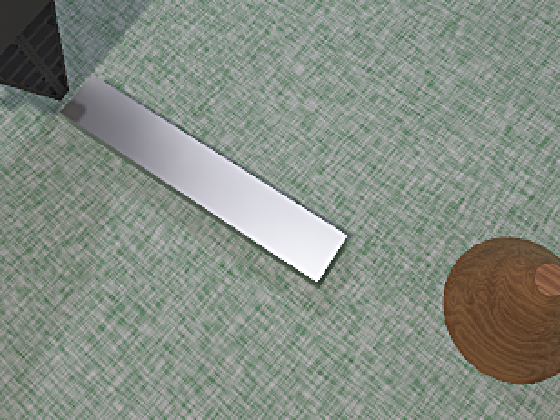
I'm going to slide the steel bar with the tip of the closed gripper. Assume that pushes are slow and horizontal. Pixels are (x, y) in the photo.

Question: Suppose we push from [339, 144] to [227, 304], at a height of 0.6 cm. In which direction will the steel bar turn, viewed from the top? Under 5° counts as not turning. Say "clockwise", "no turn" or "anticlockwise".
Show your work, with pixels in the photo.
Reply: In the photo, it goes mostly down.
The center of mass is at [200, 177].
The push's line passes right of the center of mass.
Pushing down, right of the center of mass, turns it clockwise.
Answer: clockwise
